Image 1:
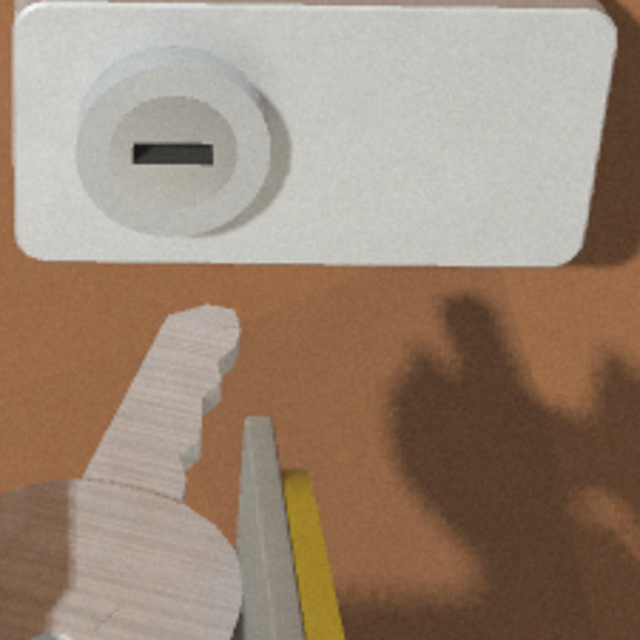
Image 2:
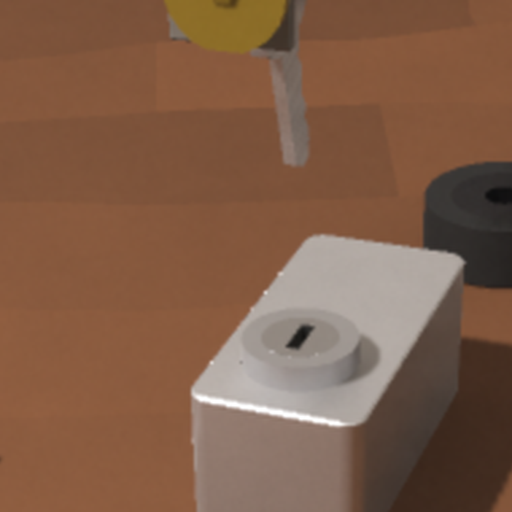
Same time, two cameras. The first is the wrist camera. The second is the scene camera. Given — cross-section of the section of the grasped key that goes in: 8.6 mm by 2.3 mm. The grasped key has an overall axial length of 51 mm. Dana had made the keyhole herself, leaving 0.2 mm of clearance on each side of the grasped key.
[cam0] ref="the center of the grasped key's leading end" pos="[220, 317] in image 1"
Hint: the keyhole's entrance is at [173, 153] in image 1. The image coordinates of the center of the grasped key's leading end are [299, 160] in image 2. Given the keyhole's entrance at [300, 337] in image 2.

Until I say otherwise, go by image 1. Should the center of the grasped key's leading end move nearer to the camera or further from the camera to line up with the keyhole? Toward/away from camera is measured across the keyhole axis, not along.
further
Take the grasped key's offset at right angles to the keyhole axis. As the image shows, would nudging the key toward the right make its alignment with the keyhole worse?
Yes
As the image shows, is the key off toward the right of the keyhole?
Yes
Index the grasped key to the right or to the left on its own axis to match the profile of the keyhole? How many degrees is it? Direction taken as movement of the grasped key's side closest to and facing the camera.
0 degrees
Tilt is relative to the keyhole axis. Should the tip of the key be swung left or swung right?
It should be swung left.
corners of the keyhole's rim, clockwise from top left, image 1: [133, 142], [213, 143], [212, 164], [132, 163]
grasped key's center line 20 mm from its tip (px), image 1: [158, 446]
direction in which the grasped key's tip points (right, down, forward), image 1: [0.32, -0.43, 0.85]
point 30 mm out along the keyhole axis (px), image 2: [299, 191]
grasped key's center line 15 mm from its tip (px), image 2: [291, 96]
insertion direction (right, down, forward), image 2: [0.07, 0.80, 0.60]
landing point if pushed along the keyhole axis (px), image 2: [300, 328]
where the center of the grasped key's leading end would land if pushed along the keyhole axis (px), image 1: [200, 146]
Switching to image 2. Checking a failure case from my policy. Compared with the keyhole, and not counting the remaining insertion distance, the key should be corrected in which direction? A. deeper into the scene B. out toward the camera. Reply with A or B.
B
